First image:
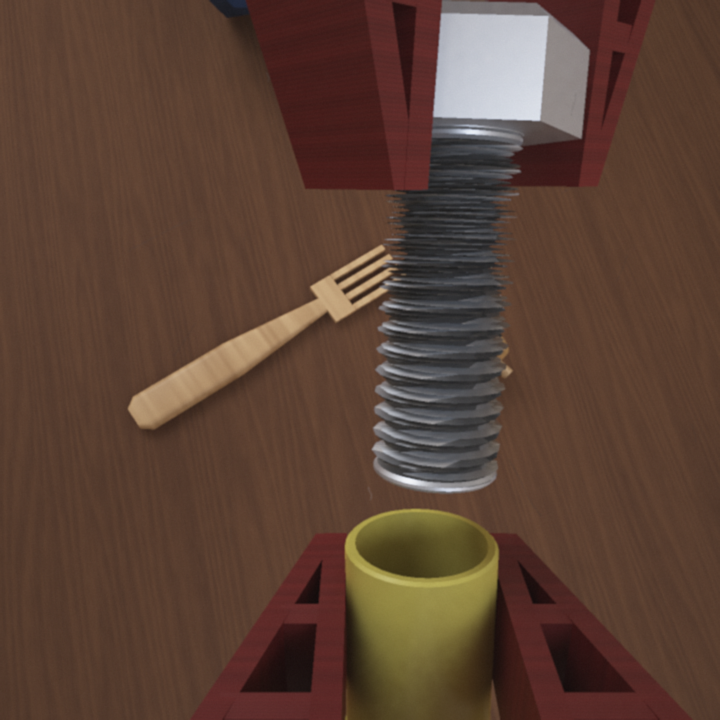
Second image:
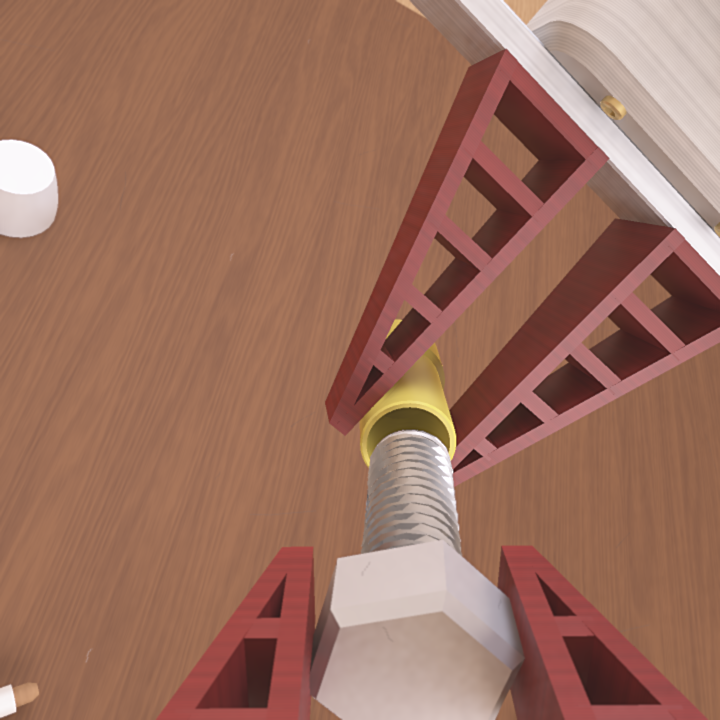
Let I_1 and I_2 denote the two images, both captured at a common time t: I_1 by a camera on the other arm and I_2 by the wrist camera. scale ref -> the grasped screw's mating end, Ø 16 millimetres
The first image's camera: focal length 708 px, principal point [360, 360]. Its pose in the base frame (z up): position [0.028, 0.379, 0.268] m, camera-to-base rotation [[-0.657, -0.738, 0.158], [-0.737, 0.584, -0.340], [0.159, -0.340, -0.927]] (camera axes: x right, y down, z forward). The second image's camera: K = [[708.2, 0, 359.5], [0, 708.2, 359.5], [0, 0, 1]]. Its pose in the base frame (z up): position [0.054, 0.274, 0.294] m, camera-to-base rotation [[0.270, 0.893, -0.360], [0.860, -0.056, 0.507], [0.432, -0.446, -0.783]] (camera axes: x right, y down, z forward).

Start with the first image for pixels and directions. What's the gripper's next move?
Tilt the grasped screw's back end 2° to the left and 4° toward the viewer, pivoting on its tip. Move the grasped screw 1.4 mm to the left and 0.8 mm away from the viewer. Then push it straight in.
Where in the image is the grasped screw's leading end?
[434, 471]
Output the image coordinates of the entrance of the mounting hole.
[421, 542]
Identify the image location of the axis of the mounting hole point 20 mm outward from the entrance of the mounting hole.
[424, 395]
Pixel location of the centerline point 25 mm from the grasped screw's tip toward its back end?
[446, 272]
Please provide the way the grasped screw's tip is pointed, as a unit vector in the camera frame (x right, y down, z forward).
[-0.04, 0.98, 0.19]
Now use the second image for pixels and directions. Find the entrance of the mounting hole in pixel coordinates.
[408, 444]
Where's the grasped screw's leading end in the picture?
[410, 463]
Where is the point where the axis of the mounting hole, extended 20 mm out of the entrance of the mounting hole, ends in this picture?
[416, 499]
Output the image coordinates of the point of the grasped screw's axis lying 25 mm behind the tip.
[411, 547]
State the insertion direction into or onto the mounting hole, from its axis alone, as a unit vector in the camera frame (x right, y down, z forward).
[-0.01, -0.38, 0.92]
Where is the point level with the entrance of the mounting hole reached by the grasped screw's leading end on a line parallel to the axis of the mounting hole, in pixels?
[406, 438]
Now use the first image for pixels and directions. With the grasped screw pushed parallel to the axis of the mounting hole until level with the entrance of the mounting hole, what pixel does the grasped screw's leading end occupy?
[432, 545]
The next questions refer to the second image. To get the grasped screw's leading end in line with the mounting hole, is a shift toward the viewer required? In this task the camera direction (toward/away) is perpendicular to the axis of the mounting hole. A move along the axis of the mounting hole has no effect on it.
No
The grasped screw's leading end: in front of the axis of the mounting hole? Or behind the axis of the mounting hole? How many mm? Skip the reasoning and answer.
1.6 mm in front
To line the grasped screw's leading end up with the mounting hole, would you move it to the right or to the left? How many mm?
0.1 mm right
